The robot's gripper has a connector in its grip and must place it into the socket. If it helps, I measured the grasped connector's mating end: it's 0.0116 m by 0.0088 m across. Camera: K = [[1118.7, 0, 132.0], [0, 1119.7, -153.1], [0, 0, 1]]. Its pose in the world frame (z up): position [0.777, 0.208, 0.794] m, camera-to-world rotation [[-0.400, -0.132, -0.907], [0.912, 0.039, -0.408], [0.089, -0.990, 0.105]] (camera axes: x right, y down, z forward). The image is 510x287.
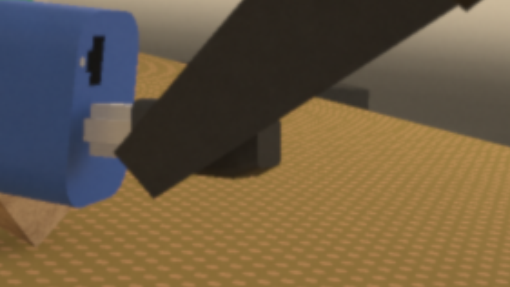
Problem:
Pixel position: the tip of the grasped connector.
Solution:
(99, 128)
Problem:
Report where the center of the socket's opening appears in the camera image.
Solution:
(97, 60)
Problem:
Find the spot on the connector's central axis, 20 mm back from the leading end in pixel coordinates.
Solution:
(166, 134)
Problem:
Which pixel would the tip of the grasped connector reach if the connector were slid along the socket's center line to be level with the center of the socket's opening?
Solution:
(92, 127)
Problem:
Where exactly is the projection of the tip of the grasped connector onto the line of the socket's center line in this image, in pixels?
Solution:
(104, 61)
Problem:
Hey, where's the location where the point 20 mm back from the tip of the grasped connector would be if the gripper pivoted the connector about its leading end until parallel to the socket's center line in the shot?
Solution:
(178, 141)
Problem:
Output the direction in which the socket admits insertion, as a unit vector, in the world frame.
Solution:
[0.00, -1.00, 0.00]
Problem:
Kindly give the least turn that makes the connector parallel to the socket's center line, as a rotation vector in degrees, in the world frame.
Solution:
[-6, 0, 17]
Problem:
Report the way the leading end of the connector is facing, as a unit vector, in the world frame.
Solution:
[-0.29, -0.95, -0.10]
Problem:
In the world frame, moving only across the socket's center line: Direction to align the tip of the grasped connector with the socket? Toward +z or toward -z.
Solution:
+z
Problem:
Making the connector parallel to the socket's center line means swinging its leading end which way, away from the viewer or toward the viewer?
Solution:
toward
